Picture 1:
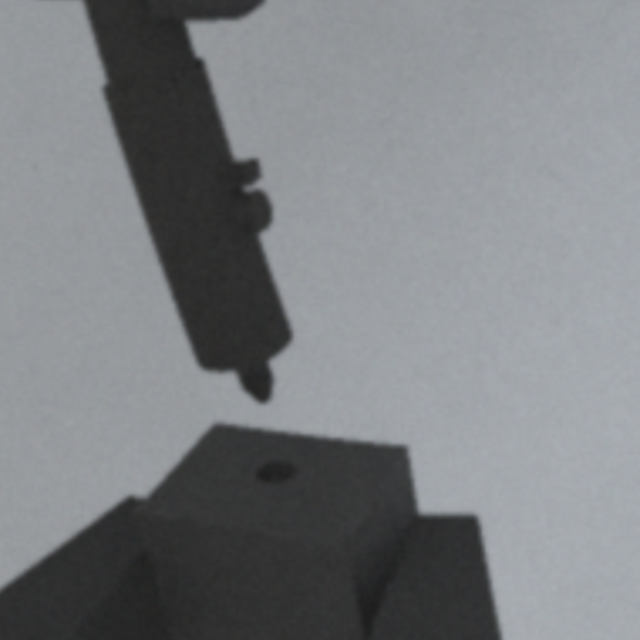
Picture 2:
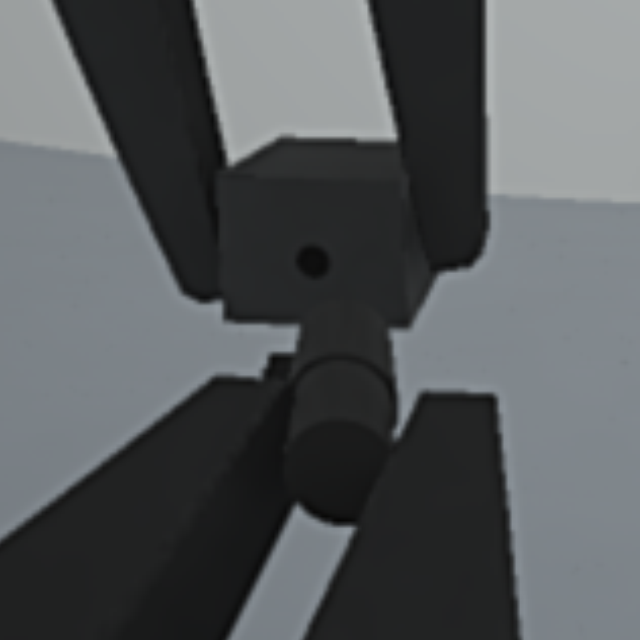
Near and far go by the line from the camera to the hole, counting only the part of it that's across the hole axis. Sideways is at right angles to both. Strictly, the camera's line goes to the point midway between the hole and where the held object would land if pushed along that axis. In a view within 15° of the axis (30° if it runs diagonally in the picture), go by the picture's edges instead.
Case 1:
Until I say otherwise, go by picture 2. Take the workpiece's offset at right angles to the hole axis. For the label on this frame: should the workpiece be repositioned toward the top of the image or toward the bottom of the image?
Top
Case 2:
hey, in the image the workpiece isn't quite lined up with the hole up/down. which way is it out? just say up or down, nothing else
down
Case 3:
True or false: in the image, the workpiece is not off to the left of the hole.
True
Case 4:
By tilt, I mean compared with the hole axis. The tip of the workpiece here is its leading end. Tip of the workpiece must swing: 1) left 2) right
2
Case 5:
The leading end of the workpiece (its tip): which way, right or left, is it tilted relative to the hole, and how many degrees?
Left, 9°
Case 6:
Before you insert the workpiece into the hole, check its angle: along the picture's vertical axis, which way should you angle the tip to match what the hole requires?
Up
